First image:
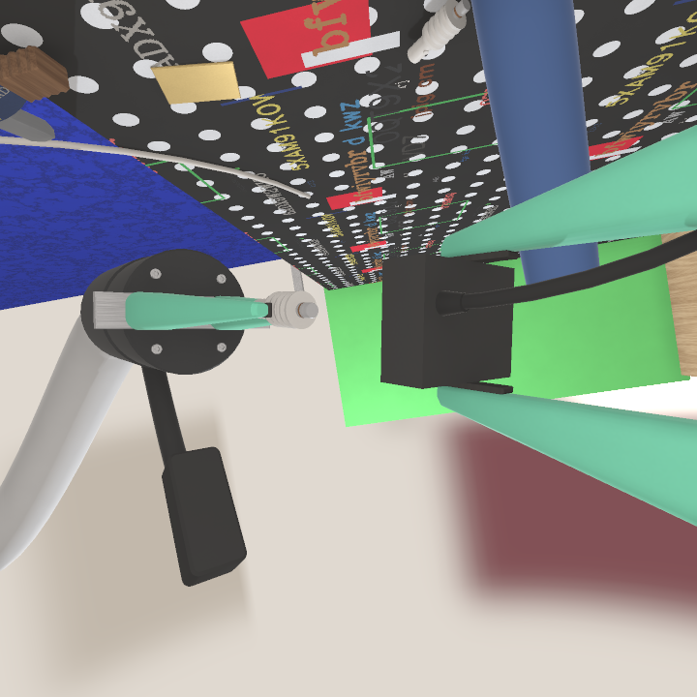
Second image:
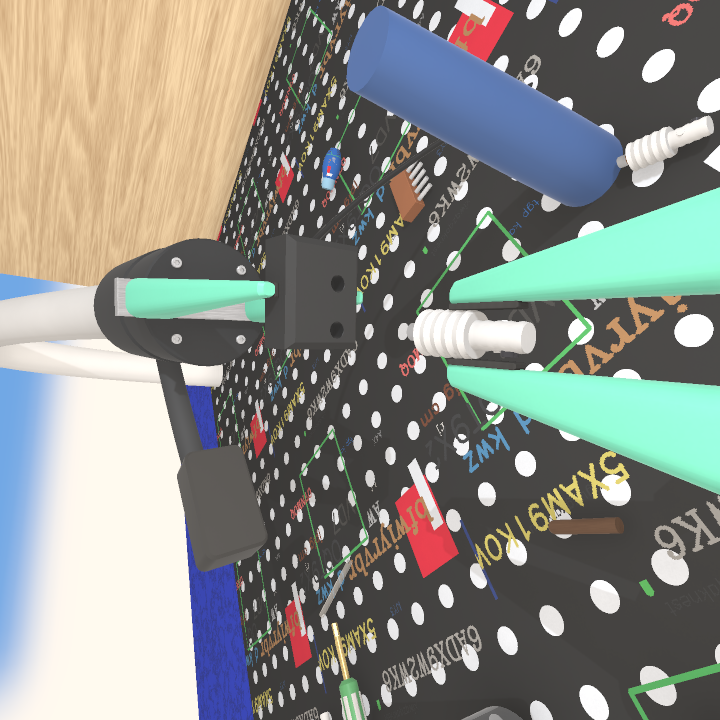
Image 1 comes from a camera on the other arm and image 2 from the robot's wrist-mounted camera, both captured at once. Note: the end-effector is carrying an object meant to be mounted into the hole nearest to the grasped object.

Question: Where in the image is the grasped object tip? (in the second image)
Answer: [412, 331]
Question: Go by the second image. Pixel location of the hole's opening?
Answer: [337, 330]
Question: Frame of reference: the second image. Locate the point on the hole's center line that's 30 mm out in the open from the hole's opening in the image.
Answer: [397, 331]
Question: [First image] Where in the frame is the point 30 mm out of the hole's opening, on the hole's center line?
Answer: [325, 306]
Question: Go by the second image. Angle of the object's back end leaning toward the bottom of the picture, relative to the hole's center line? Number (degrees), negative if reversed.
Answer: 1
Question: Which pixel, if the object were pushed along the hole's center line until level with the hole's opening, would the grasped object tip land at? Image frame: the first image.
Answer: [393, 309]
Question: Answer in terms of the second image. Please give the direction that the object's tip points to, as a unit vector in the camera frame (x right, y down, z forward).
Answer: [-0.67, -0.09, 0.74]
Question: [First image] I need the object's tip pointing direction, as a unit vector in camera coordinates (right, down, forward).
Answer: [0.66, 0.09, -0.75]
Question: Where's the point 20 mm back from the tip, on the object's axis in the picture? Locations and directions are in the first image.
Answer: [279, 309]
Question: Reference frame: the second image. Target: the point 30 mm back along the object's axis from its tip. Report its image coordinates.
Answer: [508, 336]
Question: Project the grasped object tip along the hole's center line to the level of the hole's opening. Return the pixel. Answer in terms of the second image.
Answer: [334, 330]
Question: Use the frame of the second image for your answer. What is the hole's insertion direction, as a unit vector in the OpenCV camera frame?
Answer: [-0.65, -0.06, 0.76]
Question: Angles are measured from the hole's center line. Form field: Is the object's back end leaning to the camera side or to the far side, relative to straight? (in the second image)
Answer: The back end leans 2° to the far side.
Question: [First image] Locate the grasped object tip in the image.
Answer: [312, 310]
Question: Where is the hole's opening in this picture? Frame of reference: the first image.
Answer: [394, 304]
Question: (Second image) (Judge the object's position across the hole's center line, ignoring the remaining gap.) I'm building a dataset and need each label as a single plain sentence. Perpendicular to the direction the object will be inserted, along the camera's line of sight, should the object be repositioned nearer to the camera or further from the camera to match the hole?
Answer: It should be repositioned further from the camera.
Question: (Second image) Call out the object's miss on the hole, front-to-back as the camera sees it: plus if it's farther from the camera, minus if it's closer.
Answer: -1 mm
